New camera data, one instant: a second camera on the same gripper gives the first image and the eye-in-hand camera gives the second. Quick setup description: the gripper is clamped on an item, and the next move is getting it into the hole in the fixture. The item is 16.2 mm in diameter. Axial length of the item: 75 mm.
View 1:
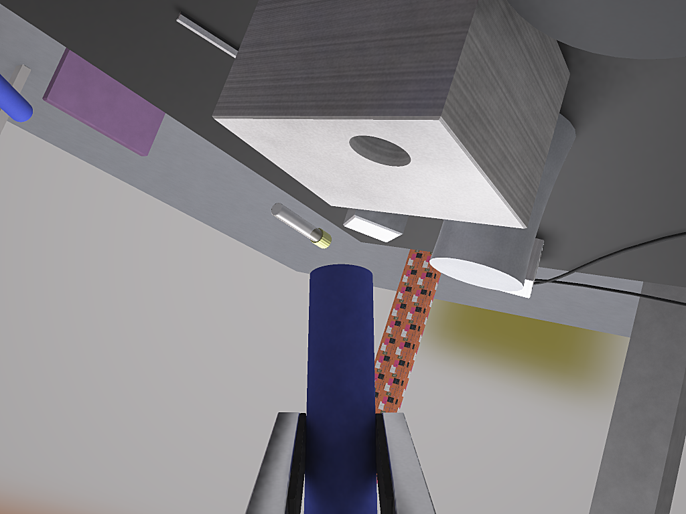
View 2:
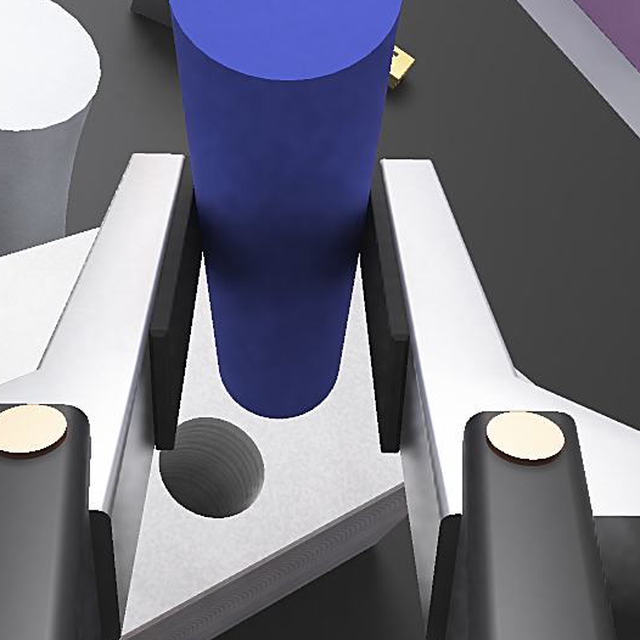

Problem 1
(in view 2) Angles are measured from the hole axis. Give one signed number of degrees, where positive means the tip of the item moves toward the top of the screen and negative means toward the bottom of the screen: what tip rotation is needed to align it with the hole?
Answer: -11

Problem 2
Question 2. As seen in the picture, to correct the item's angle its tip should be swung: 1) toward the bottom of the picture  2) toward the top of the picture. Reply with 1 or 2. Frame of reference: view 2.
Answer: 1

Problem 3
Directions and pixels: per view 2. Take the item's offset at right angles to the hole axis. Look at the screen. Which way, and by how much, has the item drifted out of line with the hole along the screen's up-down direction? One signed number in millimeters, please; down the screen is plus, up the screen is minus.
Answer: +0.9 mm

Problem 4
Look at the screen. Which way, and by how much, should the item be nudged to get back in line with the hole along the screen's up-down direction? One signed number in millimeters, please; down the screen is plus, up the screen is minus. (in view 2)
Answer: -0.9 mm

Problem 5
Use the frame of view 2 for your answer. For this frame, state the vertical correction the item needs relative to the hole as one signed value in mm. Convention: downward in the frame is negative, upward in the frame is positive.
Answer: +0.9 mm

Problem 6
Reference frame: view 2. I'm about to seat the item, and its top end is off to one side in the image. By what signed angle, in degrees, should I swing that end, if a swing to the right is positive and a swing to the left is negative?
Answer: 18°

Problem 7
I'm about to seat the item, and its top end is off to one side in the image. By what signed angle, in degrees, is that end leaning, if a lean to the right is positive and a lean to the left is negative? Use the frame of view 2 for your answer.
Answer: -18°

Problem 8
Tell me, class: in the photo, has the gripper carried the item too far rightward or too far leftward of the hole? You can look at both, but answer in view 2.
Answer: It has carried it too far leftward.

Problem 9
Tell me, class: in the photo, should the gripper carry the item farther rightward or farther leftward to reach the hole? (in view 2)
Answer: It should carry it farther rightward.

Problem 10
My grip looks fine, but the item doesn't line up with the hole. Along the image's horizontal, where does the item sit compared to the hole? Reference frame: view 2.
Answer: To the left of it.
